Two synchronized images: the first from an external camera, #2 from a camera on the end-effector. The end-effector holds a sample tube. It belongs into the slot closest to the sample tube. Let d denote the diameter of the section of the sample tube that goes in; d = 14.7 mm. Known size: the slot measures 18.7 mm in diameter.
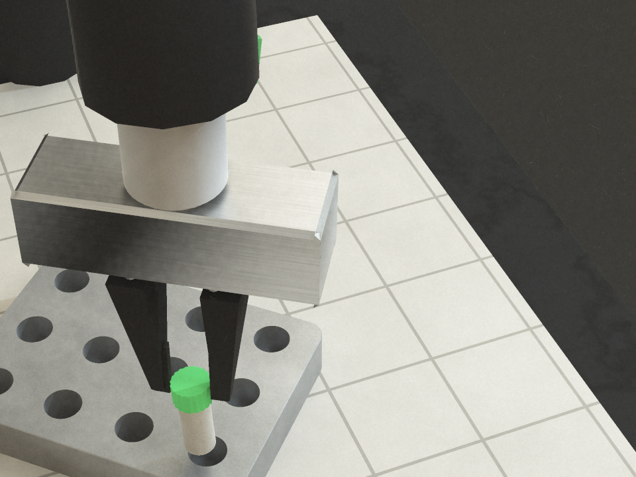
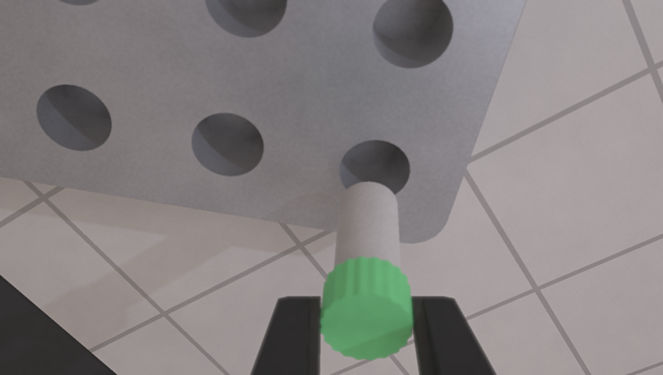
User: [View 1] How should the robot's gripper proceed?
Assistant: Tilt the sample tube's tail end 2 degrees right, pivoting on its tip. Move the sample tube 3.0 mm right and 3.3 mm away from the camera. Then push it straight in.
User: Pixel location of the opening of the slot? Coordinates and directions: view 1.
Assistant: (207, 450)
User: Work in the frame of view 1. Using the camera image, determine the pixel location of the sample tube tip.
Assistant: (200, 444)
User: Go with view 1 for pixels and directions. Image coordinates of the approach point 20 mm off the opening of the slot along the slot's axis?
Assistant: (205, 423)
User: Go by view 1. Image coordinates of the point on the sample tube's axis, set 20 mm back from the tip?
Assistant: (195, 416)
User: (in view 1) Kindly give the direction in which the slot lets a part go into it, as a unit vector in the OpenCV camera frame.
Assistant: [0.00, 0.74, 0.67]
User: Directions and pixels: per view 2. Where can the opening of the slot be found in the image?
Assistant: (374, 171)
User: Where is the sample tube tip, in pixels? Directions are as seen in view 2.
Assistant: (368, 204)
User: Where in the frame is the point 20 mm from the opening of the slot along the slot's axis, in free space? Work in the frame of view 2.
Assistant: (378, 214)
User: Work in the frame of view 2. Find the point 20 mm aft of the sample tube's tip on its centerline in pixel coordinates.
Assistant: (367, 253)
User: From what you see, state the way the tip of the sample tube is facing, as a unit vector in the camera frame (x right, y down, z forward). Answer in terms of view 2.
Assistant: [0.06, -0.54, 0.84]
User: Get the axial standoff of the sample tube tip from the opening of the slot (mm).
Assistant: 9.5
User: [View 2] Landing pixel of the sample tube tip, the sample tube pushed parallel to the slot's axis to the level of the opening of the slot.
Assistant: (367, 184)
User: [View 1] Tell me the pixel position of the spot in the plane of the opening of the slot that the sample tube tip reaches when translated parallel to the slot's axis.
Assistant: (201, 456)
